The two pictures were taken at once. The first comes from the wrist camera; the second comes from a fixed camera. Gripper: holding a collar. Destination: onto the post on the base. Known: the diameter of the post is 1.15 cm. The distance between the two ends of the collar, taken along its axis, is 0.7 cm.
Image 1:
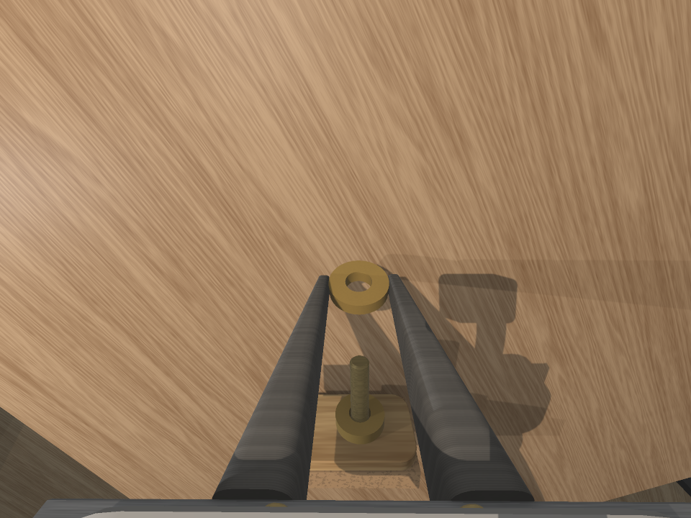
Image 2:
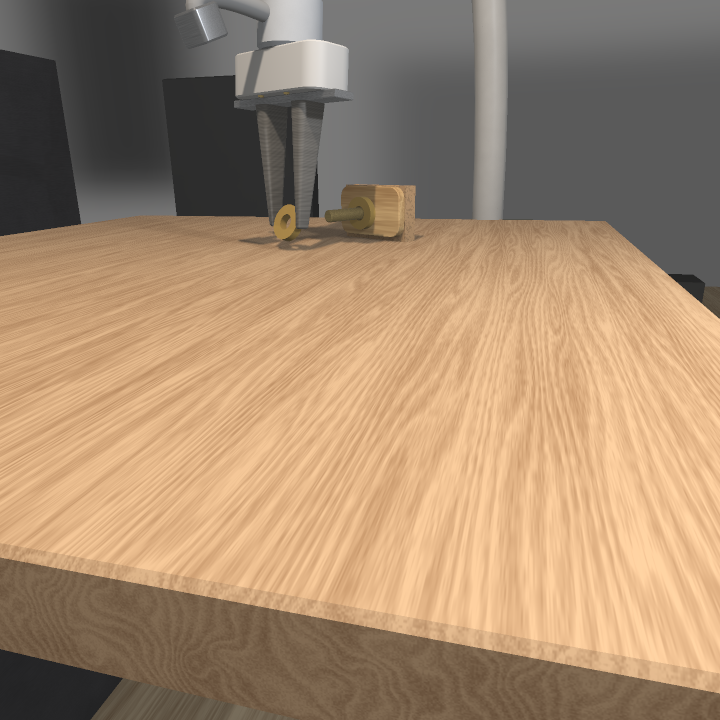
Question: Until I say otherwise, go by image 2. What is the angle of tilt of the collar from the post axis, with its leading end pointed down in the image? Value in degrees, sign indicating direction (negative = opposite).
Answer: 21
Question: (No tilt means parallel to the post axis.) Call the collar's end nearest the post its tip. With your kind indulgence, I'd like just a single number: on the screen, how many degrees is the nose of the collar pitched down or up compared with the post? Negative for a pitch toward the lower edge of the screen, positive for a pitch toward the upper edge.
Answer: -21°
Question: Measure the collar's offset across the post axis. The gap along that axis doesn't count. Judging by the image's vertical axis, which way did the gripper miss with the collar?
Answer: Down
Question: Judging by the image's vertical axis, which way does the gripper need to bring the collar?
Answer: Up
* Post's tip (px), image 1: (359, 360)
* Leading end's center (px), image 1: (358, 290)
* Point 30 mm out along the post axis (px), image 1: (359, 317)
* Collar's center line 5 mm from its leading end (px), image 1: (358, 284)
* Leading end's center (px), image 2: (291, 224)
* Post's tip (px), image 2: (327, 216)
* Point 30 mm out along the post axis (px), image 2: (303, 218)
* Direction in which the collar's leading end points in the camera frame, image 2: [0.65, 0.12, 0.75]
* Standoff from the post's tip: 44 mm
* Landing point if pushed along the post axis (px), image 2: (328, 220)
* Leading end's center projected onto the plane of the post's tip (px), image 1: (359, 356)
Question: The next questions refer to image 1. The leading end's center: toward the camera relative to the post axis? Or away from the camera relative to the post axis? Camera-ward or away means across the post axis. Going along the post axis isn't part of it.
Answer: Away
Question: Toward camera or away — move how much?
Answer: 4 mm toward the camera.
